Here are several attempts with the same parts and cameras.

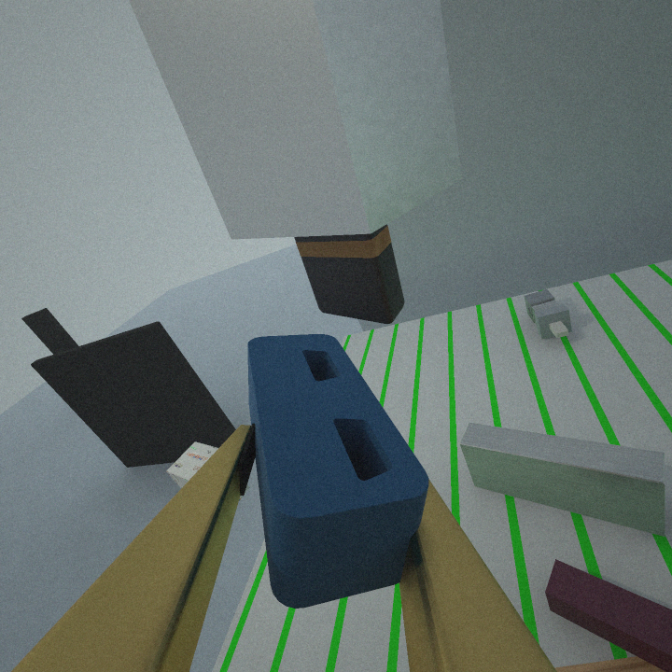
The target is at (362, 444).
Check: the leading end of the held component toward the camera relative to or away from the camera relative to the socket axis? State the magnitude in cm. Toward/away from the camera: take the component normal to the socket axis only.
0.45 cm away
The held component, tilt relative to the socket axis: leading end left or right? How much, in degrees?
20° right
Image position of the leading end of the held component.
(363, 309)

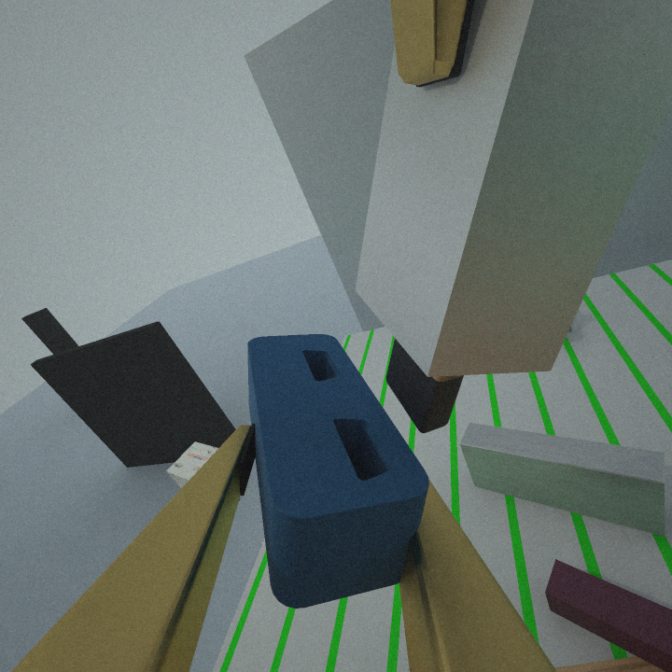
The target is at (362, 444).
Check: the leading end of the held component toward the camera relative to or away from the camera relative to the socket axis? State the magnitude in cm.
0.74 cm away
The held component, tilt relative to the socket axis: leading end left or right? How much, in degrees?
4° left
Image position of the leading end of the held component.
(415, 403)

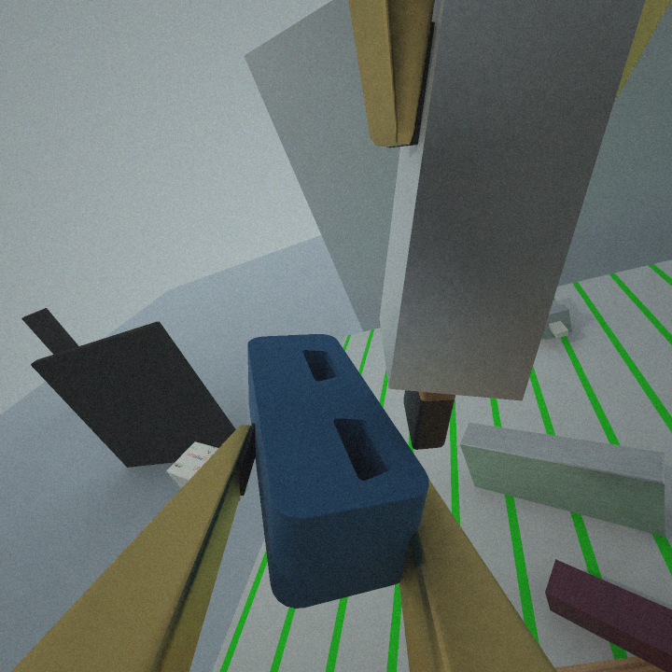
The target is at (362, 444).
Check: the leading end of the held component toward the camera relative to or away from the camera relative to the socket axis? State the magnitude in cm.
1.24 cm away
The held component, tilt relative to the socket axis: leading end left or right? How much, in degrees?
0°
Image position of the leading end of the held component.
(422, 424)

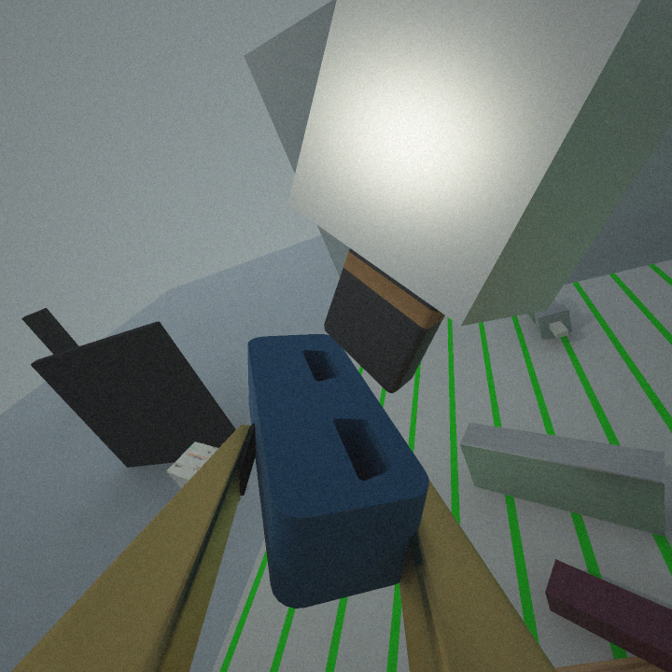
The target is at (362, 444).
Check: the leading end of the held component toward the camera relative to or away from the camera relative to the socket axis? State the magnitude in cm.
0.69 cm toward
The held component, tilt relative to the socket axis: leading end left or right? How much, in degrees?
14° left
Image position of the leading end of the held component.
(367, 355)

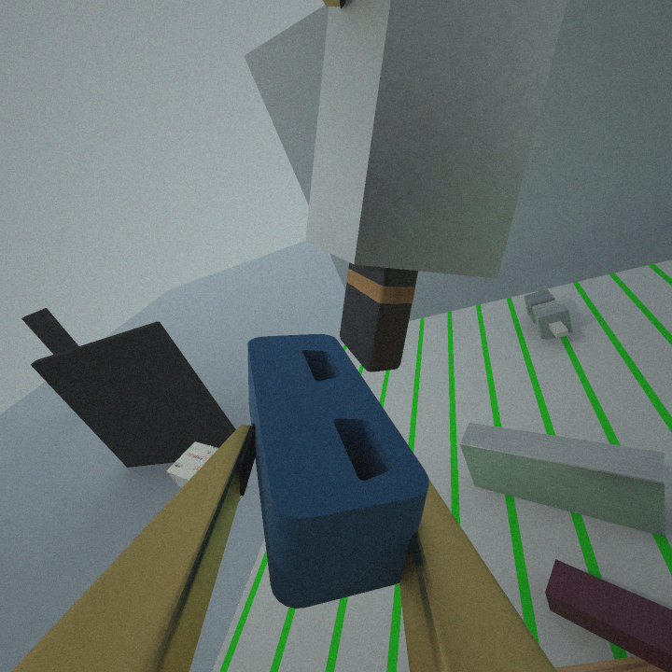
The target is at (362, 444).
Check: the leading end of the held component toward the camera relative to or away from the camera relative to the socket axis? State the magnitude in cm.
0.24 cm away
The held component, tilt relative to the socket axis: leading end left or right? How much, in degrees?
2° left
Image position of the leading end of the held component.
(368, 353)
